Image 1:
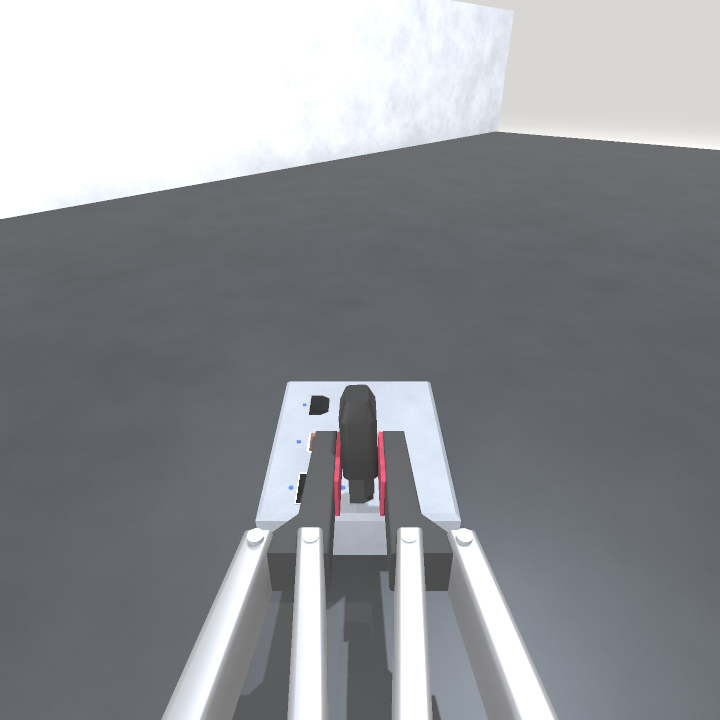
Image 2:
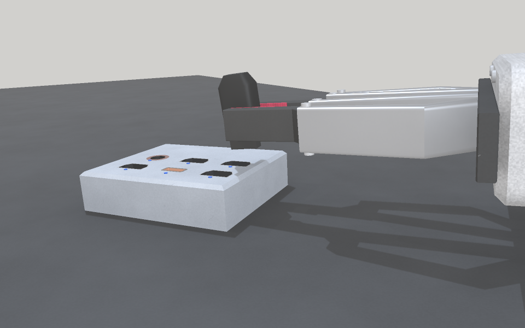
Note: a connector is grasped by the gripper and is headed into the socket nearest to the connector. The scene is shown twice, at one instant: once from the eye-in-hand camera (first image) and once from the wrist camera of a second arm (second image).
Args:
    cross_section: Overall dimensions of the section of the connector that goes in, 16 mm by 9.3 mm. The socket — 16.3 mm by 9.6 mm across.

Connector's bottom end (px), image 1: (362, 484)
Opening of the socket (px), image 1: (361, 487)
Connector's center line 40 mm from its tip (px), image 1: (356, 394)
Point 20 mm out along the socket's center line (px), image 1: (361, 451)
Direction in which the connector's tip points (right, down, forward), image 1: [0.05, 0.90, 0.44]
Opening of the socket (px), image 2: (236, 163)
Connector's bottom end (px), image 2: (247, 147)
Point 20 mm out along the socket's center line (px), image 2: (234, 128)
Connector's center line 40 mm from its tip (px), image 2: (235, 74)
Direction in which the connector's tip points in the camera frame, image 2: [0.15, 0.96, 0.25]
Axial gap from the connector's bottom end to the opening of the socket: 10.0 mm
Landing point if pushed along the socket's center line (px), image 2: (248, 164)
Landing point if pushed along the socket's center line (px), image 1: (362, 501)
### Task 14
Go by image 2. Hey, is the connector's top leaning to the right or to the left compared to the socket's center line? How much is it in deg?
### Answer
Left, 6.1 deg
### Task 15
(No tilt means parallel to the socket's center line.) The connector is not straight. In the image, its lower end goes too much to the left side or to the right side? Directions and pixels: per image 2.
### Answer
right
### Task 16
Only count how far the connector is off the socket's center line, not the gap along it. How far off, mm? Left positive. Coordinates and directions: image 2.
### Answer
-6.6 mm
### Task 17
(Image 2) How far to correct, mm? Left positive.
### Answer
6.6 mm
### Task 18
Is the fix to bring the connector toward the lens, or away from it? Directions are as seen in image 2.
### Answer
Away from the lens, 3.4 mm.
